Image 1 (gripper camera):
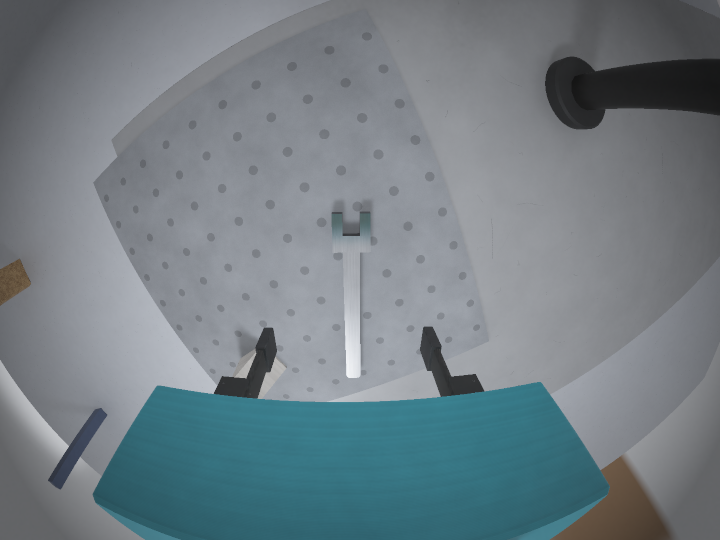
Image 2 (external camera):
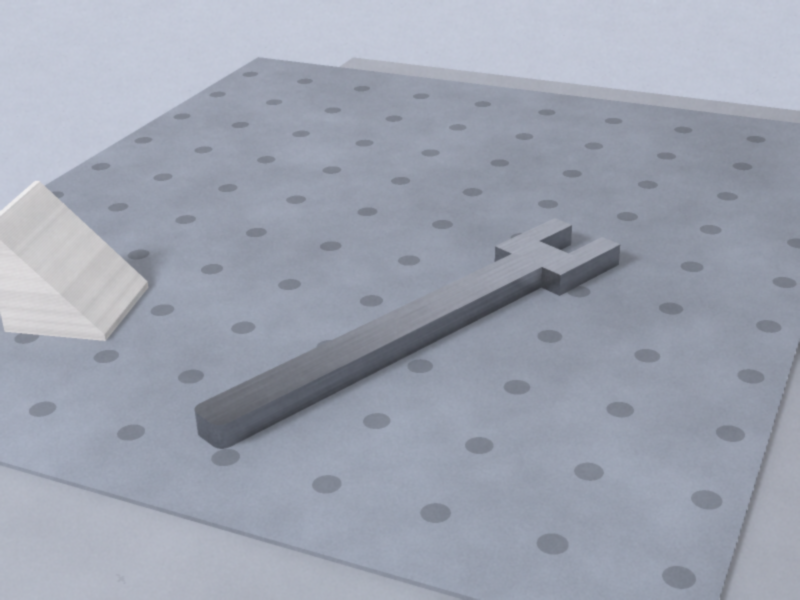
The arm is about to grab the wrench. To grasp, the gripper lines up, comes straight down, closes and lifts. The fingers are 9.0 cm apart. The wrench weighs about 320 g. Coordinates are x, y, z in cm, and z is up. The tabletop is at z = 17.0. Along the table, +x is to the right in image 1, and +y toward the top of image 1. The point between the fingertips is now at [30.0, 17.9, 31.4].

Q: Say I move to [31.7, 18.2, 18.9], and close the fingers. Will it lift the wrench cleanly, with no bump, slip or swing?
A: No

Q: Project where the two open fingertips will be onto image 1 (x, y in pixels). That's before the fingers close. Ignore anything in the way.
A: [319, 262] and [409, 262]

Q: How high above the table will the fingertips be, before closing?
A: 1.9 cm
